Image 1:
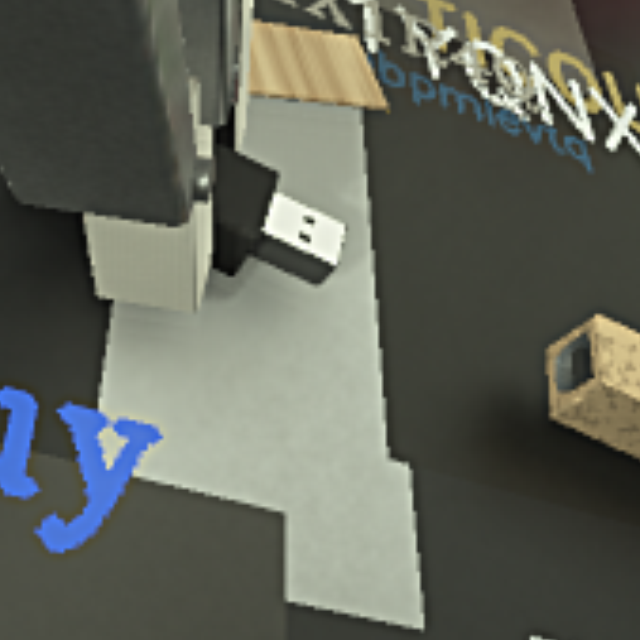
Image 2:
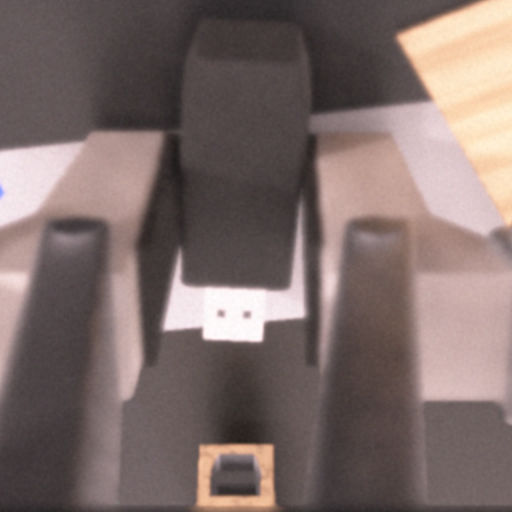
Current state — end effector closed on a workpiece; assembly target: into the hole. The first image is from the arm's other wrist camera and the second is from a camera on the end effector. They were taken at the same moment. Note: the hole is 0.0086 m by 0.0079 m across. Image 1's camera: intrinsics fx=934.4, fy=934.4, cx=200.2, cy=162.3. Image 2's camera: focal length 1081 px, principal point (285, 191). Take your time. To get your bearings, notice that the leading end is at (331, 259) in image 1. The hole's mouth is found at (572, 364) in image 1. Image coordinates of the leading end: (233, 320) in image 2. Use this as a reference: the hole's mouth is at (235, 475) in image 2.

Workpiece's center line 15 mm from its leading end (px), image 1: (239, 216)
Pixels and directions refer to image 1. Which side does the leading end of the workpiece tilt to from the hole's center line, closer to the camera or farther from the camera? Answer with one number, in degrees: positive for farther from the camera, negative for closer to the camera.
-6
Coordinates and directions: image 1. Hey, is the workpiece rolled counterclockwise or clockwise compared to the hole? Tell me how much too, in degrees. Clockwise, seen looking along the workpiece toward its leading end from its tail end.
0 deg
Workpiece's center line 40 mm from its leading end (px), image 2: (246, 98)
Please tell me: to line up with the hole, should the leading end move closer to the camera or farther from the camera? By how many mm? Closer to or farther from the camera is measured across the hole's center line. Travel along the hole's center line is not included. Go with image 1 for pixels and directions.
Closer, 3 mm
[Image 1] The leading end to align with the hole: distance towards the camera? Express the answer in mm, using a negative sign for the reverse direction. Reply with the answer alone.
3
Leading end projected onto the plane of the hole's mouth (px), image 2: (242, 458)
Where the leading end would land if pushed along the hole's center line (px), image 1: (558, 368)
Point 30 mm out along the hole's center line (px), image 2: (228, 378)
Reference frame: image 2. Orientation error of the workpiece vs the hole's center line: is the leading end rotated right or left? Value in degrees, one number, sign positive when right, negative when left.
-4
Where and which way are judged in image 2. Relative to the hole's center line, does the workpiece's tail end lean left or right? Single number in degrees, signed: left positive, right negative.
-4
